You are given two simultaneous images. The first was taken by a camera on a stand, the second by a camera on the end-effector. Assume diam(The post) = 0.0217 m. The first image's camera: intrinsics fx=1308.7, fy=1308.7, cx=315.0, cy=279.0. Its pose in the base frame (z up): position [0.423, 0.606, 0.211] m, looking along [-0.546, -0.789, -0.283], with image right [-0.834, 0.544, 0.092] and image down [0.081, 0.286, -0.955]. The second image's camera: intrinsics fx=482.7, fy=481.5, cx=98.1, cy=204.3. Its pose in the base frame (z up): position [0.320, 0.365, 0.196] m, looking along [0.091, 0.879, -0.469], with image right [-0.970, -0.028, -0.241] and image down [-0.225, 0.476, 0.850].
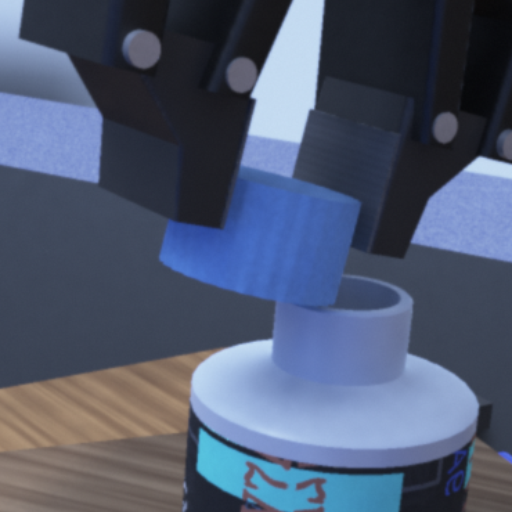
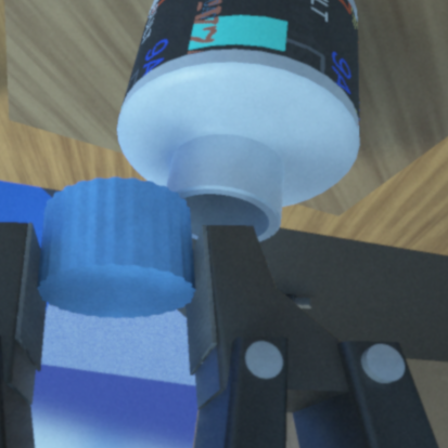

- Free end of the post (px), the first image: x=345, y=292
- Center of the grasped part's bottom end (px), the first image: x=247, y=279
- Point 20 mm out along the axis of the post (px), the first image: x=358, y=169
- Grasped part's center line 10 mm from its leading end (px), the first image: x=264, y=214
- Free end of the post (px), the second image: x=219, y=219
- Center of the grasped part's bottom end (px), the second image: x=116, y=216
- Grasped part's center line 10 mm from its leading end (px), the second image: x=116, y=265
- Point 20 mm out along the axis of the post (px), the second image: x=204, y=322
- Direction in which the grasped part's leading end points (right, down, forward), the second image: [0.03, -0.87, 0.50]
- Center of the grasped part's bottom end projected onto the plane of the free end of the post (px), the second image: x=121, y=198
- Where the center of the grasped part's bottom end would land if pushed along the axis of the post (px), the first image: x=245, y=304
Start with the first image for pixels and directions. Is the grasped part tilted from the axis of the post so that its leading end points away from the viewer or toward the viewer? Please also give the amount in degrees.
8.0 deg toward
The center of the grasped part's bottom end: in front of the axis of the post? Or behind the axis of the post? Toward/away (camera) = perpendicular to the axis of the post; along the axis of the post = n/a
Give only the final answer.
In front
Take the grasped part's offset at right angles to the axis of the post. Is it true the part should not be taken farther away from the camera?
No
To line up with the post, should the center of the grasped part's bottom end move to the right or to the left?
Right
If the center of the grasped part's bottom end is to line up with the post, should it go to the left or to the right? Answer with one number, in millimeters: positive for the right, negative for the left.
15.2
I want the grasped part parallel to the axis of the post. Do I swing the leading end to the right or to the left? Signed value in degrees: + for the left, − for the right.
-9.3
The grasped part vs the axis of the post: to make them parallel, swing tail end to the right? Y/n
No
